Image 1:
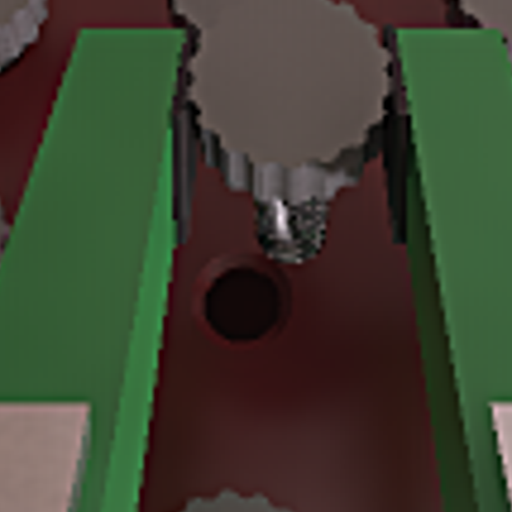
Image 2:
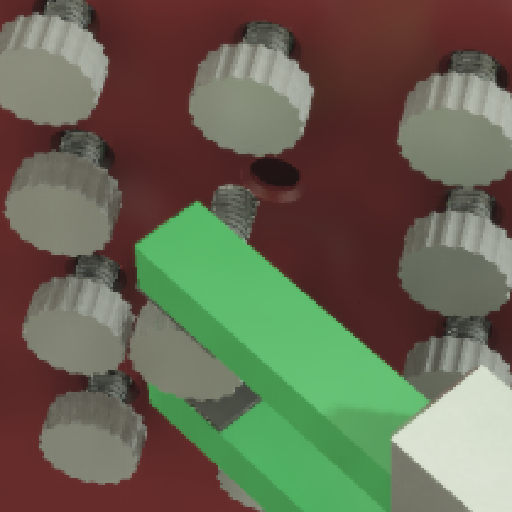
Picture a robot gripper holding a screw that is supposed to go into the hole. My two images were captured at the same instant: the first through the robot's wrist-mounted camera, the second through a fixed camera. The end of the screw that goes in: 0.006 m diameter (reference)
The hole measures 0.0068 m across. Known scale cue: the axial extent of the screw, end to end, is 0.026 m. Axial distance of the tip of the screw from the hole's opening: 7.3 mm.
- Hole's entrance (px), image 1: (241, 299)
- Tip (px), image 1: (291, 232)
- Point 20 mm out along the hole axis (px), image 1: (234, 202)
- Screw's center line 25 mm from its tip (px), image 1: (289, 84)
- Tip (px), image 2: (236, 198)
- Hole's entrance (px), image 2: (273, 180)
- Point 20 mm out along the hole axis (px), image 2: (239, 301)
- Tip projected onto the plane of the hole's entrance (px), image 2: (249, 155)
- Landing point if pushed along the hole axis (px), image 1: (291, 265)
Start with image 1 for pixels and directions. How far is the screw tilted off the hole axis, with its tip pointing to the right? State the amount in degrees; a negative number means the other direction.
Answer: 0.3
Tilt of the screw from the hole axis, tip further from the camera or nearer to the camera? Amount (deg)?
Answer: Nearer, 0.7°
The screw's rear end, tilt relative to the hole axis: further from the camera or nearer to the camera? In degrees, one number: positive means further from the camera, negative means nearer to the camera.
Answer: 0.7
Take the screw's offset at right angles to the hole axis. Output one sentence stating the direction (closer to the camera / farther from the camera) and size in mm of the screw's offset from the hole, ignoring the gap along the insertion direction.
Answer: The screw is 2.9 mm farther from the camera.
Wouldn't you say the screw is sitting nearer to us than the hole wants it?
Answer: No
